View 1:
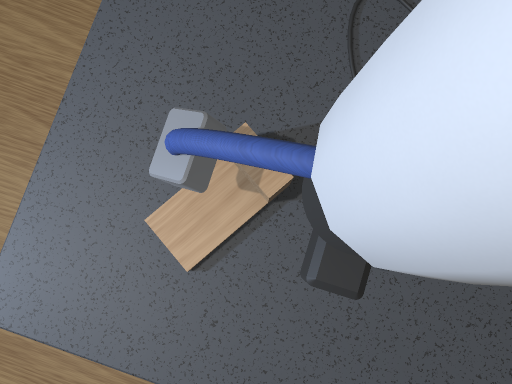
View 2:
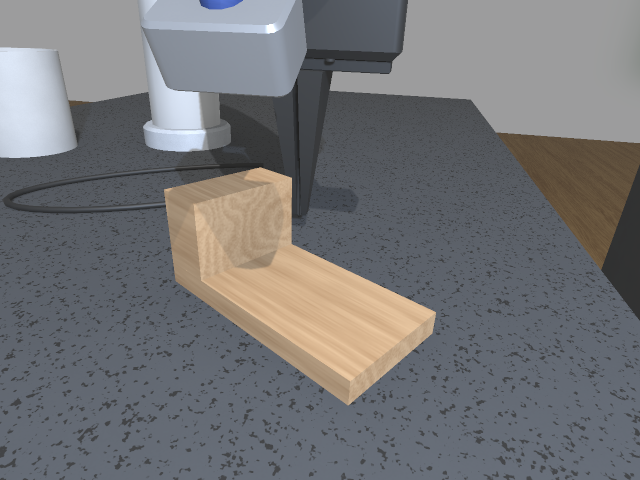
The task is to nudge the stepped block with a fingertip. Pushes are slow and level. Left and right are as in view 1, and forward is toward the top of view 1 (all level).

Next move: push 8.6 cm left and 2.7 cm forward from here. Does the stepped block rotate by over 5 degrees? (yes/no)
yes
